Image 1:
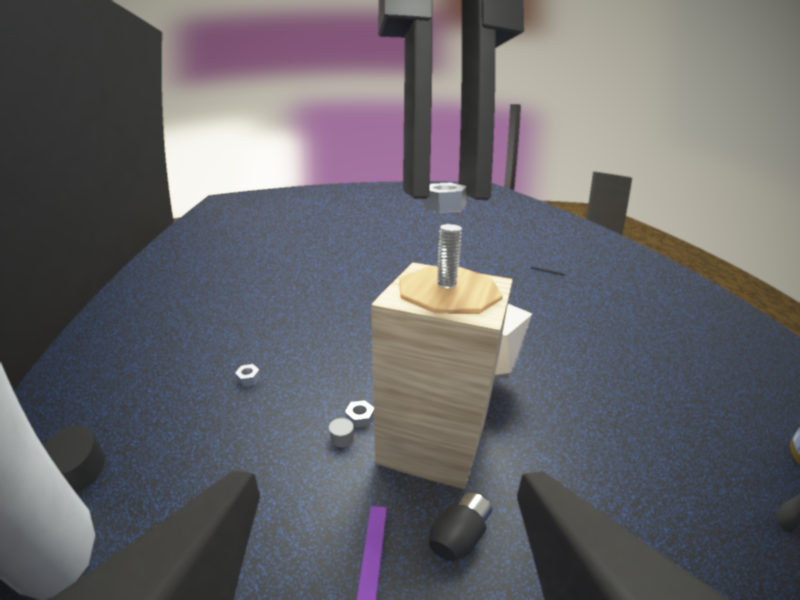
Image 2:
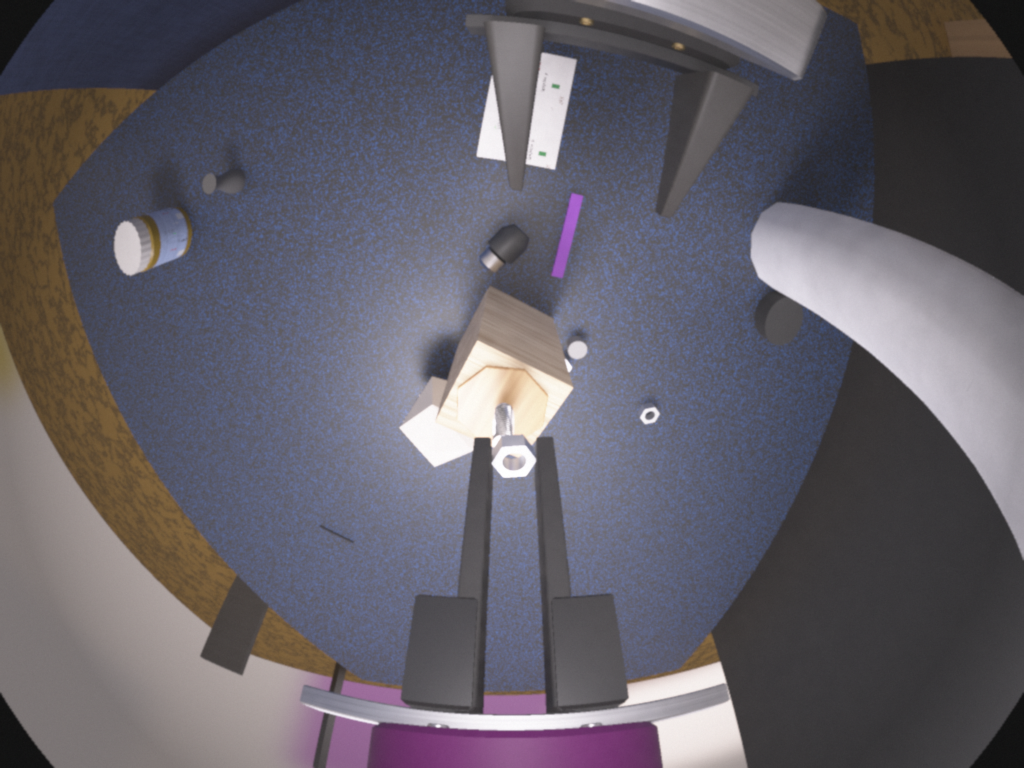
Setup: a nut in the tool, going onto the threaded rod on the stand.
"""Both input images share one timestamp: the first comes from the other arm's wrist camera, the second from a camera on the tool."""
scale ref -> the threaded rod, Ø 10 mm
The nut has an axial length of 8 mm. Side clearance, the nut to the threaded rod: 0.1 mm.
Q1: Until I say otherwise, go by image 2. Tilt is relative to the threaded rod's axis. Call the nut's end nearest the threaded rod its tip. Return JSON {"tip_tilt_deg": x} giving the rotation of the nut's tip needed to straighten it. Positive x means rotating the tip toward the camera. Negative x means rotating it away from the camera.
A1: {"tip_tilt_deg": 2}
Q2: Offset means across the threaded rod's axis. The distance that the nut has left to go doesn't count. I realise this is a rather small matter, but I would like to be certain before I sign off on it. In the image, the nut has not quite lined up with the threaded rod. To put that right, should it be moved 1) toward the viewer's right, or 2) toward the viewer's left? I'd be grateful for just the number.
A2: 2
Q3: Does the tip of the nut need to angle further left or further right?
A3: Further right
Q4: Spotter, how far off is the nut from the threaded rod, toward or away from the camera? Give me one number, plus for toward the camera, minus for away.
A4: +4.9 mm
